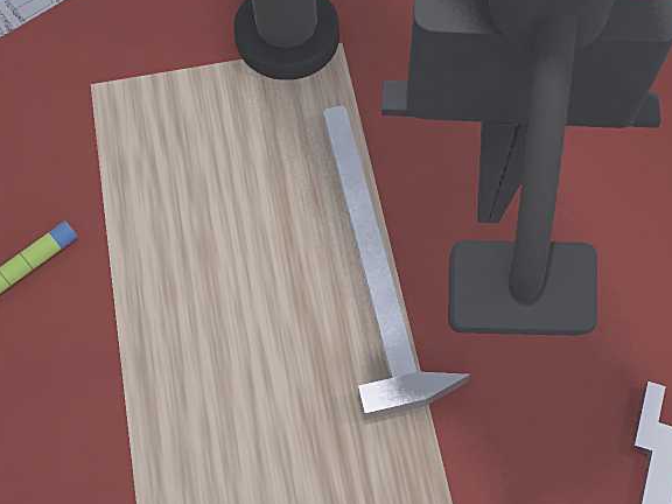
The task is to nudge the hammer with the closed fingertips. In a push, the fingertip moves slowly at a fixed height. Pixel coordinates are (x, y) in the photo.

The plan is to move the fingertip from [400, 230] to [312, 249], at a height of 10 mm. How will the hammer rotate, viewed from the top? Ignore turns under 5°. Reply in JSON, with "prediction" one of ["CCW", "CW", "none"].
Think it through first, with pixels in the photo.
In the photo, it goes mostly left.
The center of mass is at [398, 366].
The push's line passes above the center of mass.
Pushing left, above the center of mass, turns it counterclockwise.
Answer: {"prediction": "CCW"}
